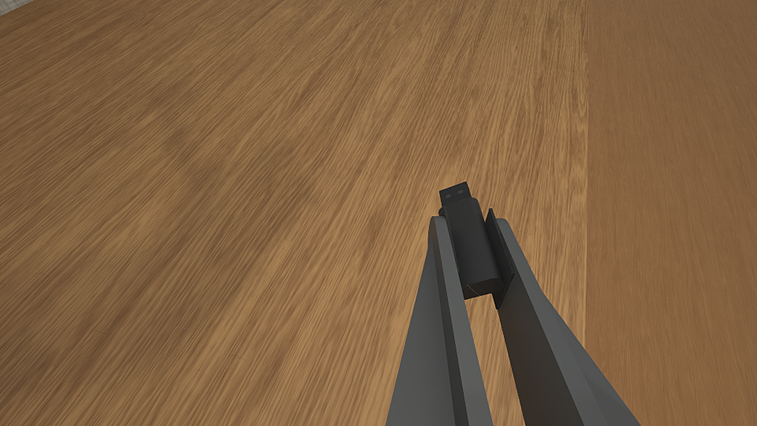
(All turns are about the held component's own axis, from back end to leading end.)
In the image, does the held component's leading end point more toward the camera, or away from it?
Away

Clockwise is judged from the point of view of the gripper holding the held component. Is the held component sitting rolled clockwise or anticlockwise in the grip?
Anticlockwise

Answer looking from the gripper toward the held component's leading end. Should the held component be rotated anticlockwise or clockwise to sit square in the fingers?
Clockwise
